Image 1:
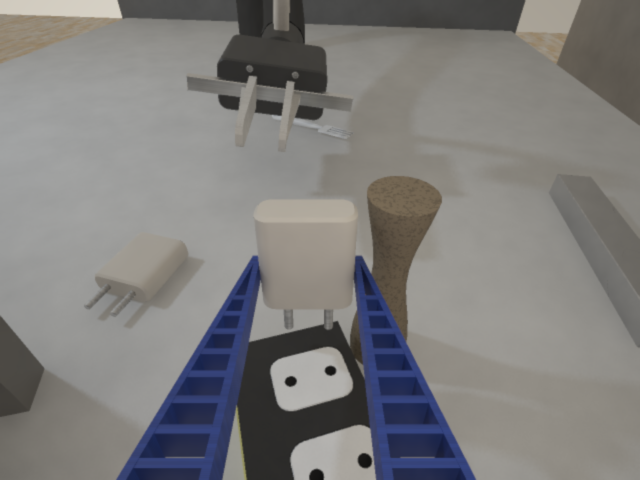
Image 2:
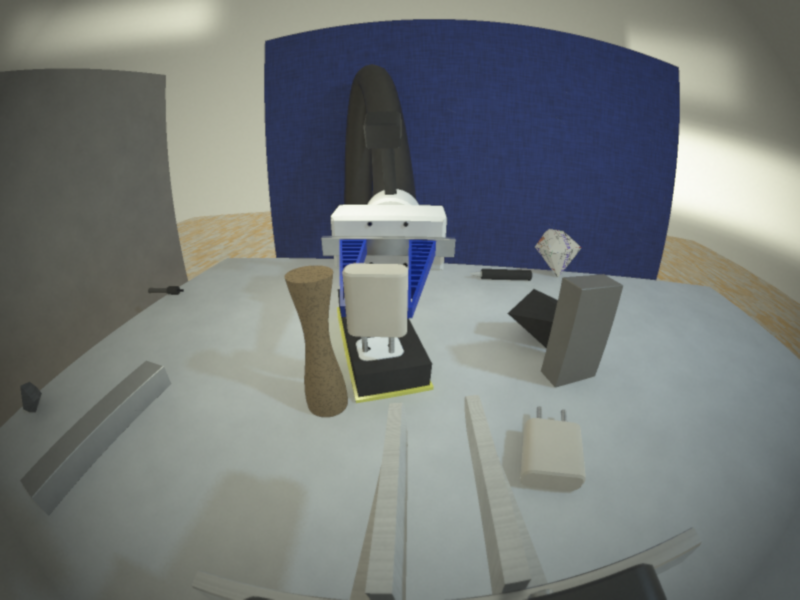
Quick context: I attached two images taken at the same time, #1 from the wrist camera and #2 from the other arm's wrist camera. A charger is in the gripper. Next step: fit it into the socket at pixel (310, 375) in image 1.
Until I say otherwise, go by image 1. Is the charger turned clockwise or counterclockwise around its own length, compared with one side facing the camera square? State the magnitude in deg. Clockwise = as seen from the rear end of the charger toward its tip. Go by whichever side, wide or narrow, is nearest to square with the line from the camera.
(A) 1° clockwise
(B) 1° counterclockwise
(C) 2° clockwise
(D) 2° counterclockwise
C
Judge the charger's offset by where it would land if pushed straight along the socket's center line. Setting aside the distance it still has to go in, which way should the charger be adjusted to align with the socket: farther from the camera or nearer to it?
Nearer
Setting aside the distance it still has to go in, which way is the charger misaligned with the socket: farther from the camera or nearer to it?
Farther
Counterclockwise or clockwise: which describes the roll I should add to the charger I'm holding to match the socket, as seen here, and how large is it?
Counterclockwise, 17°.
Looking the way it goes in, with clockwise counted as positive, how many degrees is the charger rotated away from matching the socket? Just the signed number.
+17
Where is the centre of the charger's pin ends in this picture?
(308, 326)
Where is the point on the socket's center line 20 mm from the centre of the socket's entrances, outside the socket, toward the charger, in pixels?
(309, 347)
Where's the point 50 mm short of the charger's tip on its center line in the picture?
(306, 241)
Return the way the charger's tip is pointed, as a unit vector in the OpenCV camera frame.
[0.00, 0.83, 0.56]
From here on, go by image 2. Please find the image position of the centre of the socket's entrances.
(379, 347)
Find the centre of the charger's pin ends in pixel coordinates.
(378, 351)
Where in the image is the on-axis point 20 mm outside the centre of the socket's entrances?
(378, 326)
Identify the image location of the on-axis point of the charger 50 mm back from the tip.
(376, 291)
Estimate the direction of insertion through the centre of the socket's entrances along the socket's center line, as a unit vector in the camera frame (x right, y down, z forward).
[-0.02, 0.86, 0.51]
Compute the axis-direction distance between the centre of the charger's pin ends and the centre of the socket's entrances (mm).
11.4 mm
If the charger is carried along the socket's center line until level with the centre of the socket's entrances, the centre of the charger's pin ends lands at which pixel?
(378, 363)
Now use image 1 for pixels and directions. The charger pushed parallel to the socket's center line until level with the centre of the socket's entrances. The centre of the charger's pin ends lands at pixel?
(309, 342)
